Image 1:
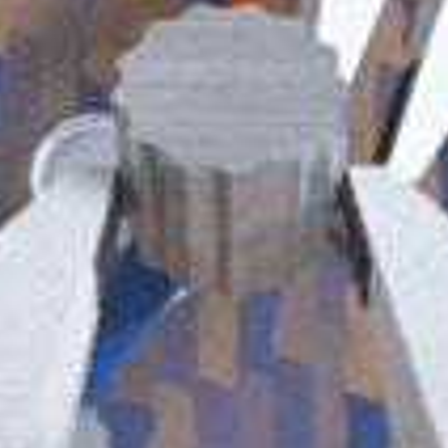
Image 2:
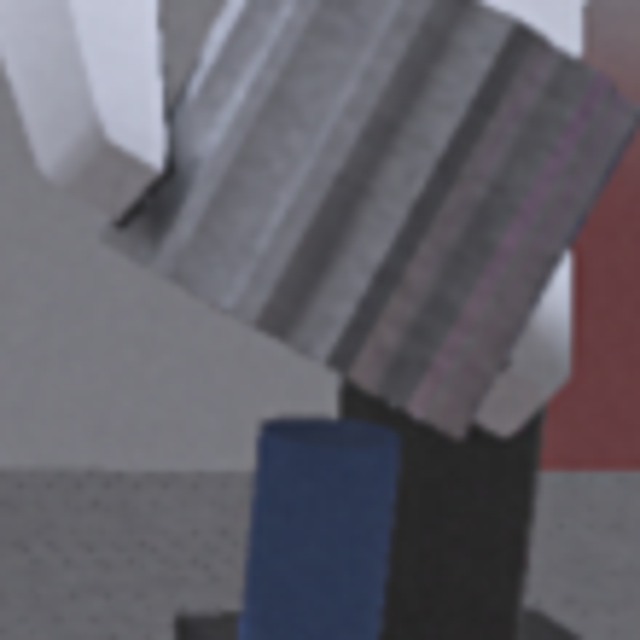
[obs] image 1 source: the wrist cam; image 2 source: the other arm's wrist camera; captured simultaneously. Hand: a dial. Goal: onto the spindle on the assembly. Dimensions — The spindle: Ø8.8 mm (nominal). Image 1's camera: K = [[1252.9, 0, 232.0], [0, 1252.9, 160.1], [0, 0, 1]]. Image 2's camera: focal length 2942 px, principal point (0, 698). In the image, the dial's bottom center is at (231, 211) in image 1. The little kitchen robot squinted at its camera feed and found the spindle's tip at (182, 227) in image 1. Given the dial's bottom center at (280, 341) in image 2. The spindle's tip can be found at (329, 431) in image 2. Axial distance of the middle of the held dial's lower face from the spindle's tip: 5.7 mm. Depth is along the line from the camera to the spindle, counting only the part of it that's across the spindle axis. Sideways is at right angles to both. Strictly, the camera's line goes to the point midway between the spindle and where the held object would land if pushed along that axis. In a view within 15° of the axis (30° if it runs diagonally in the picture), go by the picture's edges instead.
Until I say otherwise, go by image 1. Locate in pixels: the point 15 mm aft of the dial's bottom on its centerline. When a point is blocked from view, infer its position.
(231, 126)
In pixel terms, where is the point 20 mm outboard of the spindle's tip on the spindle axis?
(256, 129)
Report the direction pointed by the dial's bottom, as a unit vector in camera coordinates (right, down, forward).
[0.00, 0.66, 0.75]
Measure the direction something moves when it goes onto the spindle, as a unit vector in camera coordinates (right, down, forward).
[-0.44, 0.58, 0.69]
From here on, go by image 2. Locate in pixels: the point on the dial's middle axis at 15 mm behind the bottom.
(402, 121)
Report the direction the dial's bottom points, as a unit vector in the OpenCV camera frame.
[-0.48, 0.87, 0.14]
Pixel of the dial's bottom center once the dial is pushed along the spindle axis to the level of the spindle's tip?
(271, 431)
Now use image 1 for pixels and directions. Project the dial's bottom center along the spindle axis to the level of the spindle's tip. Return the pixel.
(211, 236)
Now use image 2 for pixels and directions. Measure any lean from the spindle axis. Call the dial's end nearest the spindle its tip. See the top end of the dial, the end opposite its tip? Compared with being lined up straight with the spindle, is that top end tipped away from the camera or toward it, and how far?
Away from the camera, 11 degrees.
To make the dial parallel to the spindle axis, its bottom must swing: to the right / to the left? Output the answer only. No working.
right
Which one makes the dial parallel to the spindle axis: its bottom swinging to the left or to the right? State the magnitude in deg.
24° right
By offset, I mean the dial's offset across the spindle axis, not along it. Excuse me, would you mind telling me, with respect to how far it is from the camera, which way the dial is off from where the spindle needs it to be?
Too near the camera
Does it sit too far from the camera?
No.
